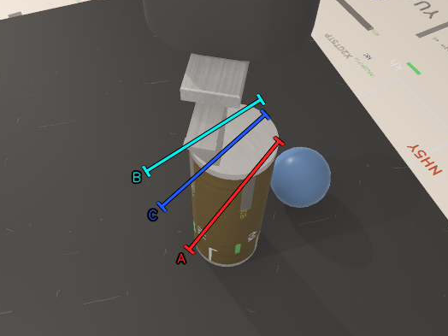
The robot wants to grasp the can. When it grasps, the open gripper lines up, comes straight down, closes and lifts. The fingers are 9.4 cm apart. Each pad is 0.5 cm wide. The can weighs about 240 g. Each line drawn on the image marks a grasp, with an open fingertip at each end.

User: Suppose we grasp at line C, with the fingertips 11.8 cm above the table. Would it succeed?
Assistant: Yes.
